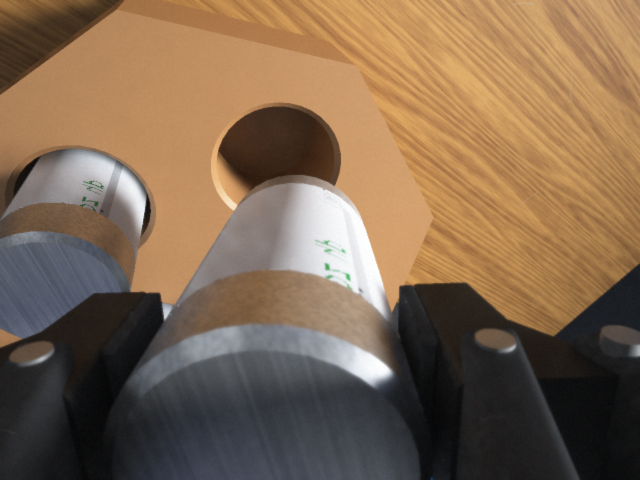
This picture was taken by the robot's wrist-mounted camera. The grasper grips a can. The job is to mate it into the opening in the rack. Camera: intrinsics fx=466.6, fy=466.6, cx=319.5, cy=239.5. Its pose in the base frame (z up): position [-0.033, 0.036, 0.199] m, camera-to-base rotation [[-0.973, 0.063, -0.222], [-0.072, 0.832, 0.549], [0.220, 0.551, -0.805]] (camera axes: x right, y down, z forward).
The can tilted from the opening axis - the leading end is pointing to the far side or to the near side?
Far side

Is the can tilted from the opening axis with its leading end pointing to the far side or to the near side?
Far side

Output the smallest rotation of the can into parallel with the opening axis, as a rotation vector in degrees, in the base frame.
[-15, -13, 0]

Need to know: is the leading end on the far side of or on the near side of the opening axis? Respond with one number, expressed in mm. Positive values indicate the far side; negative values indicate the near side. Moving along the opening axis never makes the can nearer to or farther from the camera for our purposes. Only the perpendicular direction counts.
1

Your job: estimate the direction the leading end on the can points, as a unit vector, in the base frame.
[-0.22, 0.25, -0.94]

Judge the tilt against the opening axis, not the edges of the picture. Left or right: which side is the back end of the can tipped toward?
Left

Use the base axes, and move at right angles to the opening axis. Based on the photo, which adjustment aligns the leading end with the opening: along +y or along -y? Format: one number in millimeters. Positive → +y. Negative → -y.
-2
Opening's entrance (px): [277, 167]
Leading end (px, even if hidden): [296, 240]
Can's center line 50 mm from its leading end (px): [286, 326]
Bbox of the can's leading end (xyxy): [235, 180, 357, 296]
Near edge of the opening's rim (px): [259, 111]
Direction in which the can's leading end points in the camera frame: [-0.01, -0.33, 0.95]
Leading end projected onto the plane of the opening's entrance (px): [274, 171]
